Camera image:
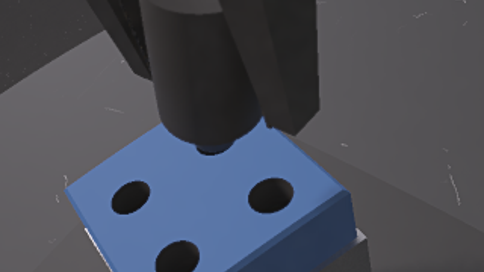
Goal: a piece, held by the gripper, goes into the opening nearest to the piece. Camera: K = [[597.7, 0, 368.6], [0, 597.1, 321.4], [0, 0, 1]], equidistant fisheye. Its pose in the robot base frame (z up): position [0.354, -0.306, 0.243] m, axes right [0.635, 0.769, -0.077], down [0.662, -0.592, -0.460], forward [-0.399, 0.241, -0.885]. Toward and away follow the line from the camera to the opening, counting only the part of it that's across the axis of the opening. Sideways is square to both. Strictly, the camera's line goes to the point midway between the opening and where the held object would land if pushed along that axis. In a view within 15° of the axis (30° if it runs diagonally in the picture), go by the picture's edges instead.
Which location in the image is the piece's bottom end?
(214, 133)
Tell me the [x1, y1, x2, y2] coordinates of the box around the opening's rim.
[247, 177, 293, 213]
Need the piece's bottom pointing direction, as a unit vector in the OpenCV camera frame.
[-0.18, 0.31, 0.93]
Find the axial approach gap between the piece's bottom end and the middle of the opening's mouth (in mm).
24.3 mm
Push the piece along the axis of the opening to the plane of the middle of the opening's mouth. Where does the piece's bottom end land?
(245, 212)
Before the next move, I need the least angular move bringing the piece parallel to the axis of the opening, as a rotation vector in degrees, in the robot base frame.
[6, -16, 0]
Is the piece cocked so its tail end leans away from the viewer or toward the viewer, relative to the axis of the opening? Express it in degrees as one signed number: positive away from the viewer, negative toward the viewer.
-14
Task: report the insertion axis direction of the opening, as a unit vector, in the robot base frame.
[0.00, 0.00, -1.00]
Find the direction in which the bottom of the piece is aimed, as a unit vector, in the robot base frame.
[-0.28, -0.09, -0.95]
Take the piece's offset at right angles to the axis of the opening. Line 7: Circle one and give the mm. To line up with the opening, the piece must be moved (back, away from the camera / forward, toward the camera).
Back, away from the camera, 2.1 mm
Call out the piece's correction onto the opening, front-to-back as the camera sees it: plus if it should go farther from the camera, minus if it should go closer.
+2.1 mm
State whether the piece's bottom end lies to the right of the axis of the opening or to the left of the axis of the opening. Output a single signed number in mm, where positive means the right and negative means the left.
-6.5
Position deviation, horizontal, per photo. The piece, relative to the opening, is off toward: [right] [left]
Left
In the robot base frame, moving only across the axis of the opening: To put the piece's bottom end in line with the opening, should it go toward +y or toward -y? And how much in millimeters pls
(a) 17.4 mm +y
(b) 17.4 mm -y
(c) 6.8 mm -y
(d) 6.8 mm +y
d
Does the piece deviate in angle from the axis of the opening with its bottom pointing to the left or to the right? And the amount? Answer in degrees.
Left, 10°
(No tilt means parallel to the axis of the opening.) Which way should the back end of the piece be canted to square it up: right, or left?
It should be canted left.
